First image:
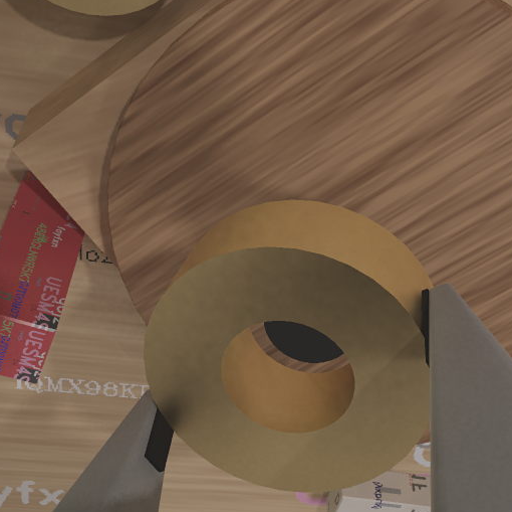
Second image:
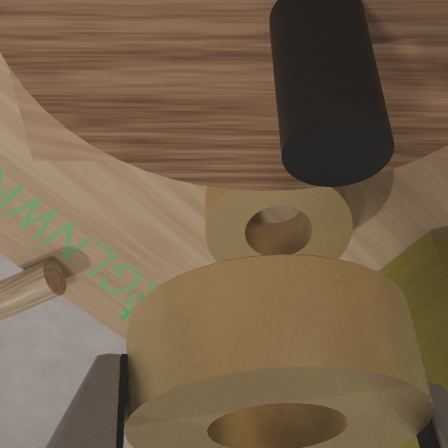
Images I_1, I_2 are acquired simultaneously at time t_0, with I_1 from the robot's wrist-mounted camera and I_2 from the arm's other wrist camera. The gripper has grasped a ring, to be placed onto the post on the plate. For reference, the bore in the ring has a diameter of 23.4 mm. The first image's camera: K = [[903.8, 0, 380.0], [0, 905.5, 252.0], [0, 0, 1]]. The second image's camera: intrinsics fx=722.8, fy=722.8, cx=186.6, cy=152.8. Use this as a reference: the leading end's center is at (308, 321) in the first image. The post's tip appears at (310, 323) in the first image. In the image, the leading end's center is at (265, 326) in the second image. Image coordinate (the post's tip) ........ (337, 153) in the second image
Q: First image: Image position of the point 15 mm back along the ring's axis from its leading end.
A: (291, 367)
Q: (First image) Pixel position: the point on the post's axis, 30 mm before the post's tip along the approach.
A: (288, 401)
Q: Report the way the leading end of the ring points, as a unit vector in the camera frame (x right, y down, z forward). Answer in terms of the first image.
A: [0.12, -0.46, 0.88]
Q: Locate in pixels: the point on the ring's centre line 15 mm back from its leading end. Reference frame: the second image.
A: (274, 408)
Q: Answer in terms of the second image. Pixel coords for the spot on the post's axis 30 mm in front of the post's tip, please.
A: (358, 288)
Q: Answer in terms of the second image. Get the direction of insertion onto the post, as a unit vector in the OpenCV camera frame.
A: [0.01, -0.76, 0.65]
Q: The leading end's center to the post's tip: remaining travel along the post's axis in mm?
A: 30.7 mm
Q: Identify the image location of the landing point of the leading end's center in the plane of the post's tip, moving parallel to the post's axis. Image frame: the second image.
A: (257, 192)
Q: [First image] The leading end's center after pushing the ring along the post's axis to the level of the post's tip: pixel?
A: (328, 249)
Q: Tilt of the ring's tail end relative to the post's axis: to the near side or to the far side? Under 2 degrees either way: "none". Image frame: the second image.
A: none
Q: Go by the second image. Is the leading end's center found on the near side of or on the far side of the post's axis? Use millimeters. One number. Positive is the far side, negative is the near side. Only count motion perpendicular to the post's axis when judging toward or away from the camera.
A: 10.3
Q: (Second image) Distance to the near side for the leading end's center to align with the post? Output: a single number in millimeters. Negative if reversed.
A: 10.3
